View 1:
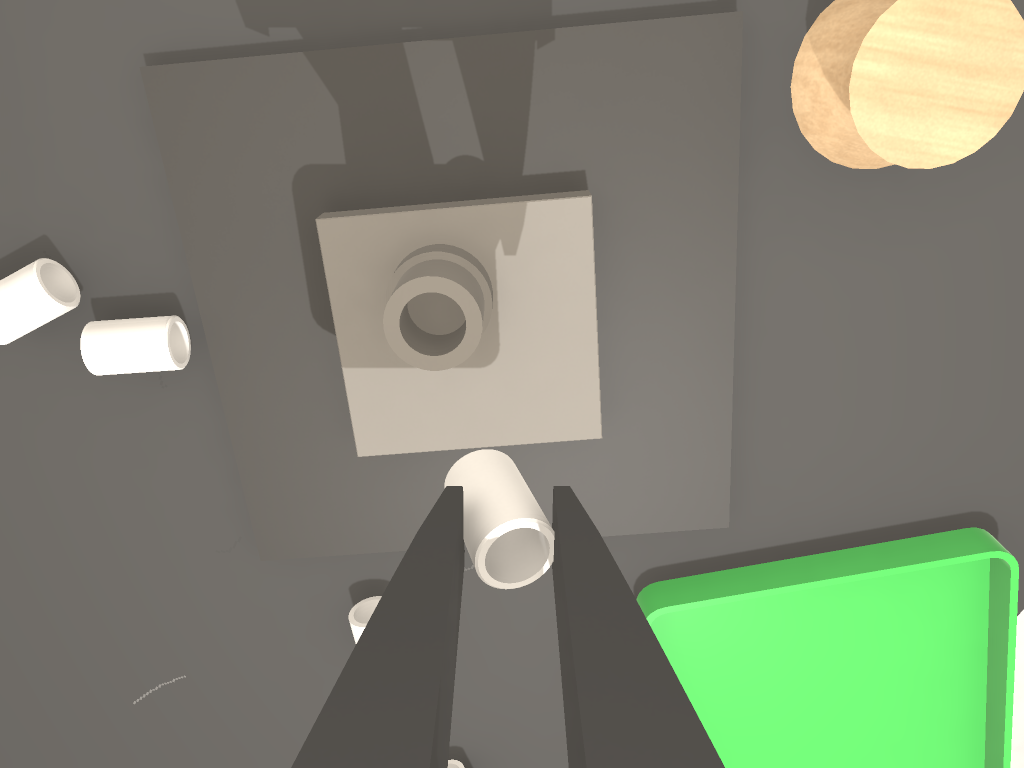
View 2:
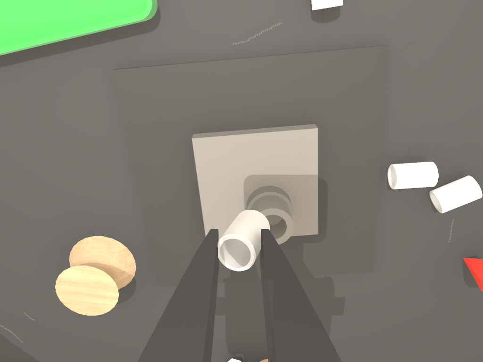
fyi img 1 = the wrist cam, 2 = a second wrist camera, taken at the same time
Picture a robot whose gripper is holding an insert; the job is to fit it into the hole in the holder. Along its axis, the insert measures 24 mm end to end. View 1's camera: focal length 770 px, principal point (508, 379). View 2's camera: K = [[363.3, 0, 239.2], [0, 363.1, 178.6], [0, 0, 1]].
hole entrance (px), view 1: (432, 324)
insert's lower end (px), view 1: (481, 482)
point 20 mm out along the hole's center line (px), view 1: (424, 353)
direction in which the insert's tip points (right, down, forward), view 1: [-0.30, -0.43, 0.85]
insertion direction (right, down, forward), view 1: [0.00, -0.38, 0.93]
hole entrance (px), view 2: (272, 227)
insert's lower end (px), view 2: (252, 226)
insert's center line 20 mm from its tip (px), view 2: (238, 248)
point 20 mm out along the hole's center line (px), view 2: (275, 247)
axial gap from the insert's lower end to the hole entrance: 37 mm
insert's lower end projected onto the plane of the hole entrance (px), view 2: (250, 191)
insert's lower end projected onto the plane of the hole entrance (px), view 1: (486, 408)

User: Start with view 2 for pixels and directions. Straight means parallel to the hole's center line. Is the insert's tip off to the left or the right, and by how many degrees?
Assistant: The right, 16°

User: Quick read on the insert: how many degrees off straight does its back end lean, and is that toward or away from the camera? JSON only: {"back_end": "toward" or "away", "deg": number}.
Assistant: {"back_end": "toward", "deg": 7}

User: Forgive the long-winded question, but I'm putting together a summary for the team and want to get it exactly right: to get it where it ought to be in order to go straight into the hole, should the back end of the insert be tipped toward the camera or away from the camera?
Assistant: Away

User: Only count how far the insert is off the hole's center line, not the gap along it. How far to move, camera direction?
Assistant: 23 mm away from the camera.

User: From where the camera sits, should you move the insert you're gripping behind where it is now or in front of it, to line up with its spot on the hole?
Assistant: Behind

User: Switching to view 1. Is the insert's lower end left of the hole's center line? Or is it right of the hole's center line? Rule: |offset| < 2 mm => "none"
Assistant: right

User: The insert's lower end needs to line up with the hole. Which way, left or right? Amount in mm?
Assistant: left, 16 mm
